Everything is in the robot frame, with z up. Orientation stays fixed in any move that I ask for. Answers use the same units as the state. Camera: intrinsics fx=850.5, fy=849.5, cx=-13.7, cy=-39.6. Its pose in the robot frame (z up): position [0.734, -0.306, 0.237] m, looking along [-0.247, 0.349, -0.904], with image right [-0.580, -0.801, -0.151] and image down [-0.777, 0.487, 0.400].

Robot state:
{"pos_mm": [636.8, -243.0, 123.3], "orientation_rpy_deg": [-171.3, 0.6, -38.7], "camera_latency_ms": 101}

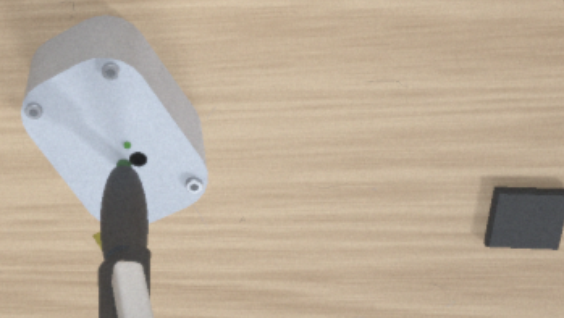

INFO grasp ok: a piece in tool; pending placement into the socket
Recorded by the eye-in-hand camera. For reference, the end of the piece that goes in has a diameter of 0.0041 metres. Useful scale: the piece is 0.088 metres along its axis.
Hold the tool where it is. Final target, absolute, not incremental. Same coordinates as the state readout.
[636.8, -243.0, 123.3]
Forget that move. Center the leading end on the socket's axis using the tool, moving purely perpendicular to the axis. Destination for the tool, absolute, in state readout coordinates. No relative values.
[636.4, -247.0, 123.3]
